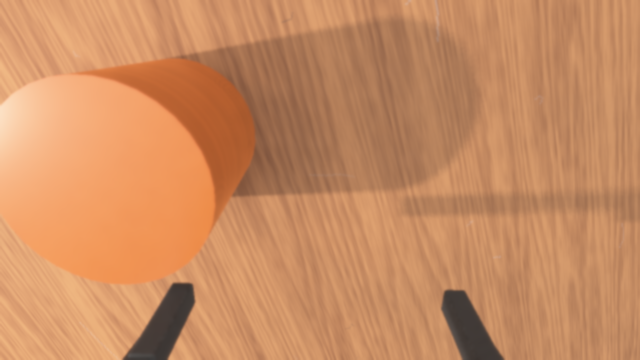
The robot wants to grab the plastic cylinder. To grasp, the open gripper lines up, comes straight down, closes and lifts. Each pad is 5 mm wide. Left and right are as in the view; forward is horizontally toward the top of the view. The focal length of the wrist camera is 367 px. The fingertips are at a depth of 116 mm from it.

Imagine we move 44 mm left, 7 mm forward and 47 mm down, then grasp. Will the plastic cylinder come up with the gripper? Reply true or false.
false

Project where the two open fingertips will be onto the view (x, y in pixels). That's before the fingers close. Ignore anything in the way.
(126, 205) and (308, 210)

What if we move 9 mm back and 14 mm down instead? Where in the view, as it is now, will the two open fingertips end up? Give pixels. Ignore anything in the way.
(210, 287) and (427, 293)

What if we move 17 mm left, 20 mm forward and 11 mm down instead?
(147, 219) and (387, 226)
